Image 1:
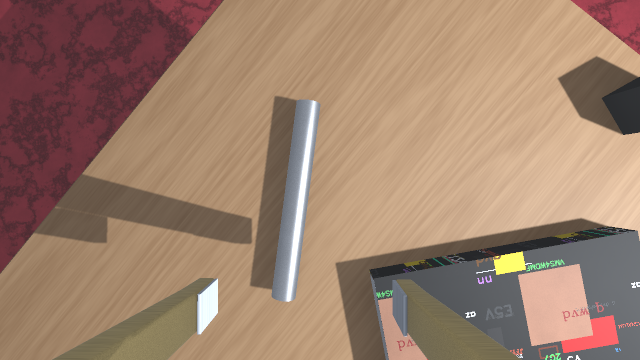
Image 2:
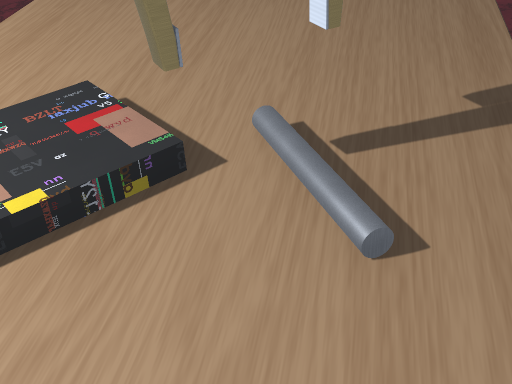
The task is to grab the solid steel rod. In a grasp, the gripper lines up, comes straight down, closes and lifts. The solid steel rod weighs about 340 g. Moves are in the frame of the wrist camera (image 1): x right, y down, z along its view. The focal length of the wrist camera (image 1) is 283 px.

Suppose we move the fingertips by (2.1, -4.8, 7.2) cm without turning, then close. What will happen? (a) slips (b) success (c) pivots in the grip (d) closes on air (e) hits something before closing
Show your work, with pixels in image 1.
Open fingertips: (277, 199) and (396, 200)
Their height above the table: 0.6 cm
Way in: clear.
The fingers overlap it by 1.3 cm from their tips.
Width at the pads: 1.8 cm
Once gripped, the pads press on it head-on.
Weight: about 340 g
Center of mass: (296, 199), 0.0 cm horizontally from the middle of where it's gripped
The pads can hold that.
Answer: b
